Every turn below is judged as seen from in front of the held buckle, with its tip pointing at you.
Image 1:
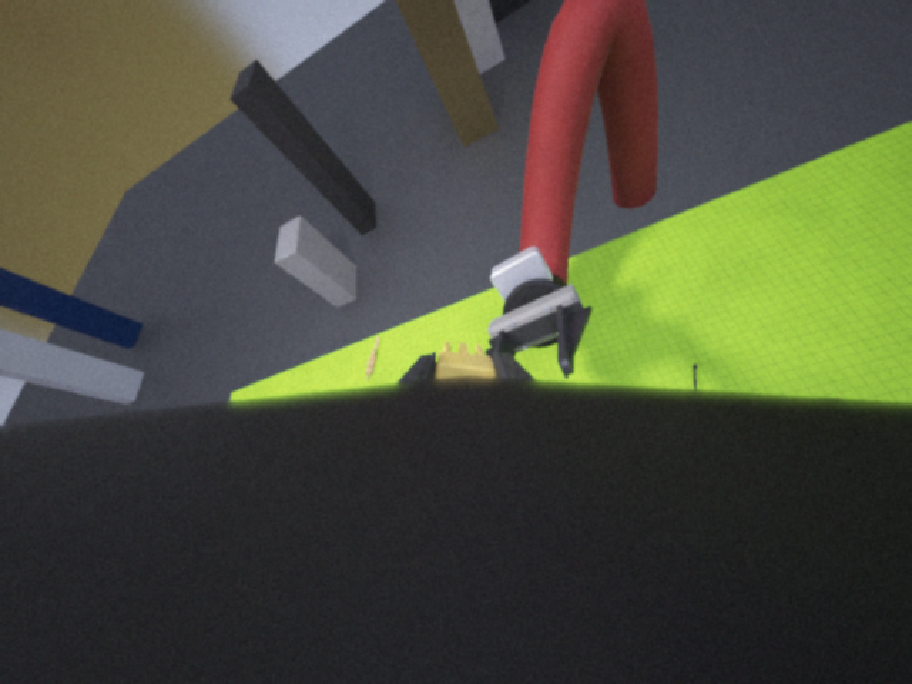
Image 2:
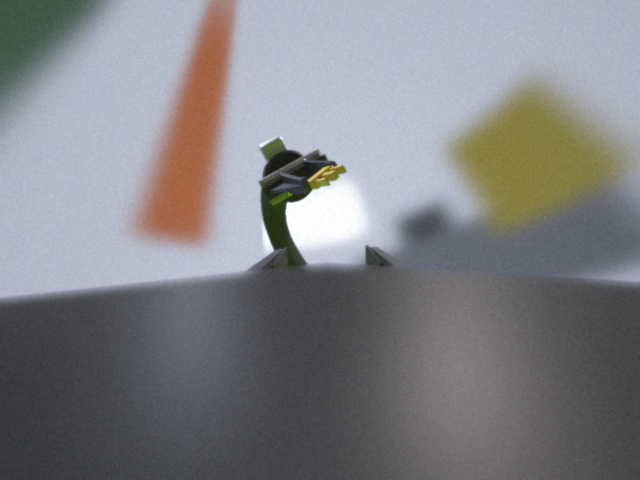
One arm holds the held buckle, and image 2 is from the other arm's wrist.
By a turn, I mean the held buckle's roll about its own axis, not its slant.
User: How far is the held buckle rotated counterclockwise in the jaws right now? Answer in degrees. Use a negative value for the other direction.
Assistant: 8

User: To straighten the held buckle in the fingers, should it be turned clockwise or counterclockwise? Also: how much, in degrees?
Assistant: 8° clockwise

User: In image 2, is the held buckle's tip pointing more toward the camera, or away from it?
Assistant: toward
